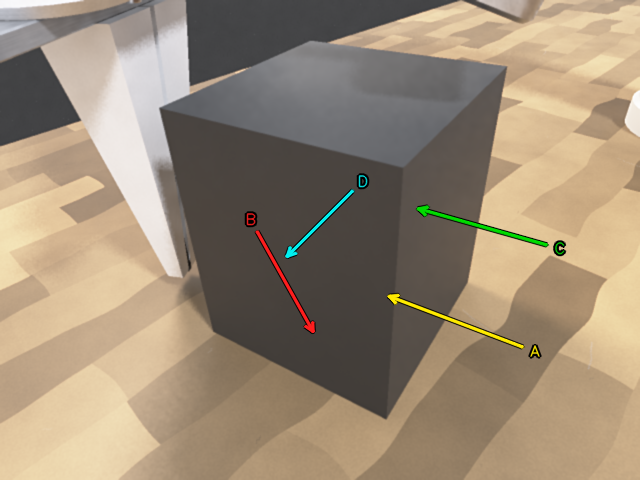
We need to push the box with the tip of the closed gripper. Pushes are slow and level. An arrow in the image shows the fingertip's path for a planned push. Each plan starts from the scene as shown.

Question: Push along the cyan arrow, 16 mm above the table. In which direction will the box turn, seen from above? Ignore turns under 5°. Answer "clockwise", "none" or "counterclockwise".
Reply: counterclockwise

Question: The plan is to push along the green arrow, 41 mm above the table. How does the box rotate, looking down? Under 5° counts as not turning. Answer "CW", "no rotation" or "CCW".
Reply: CCW
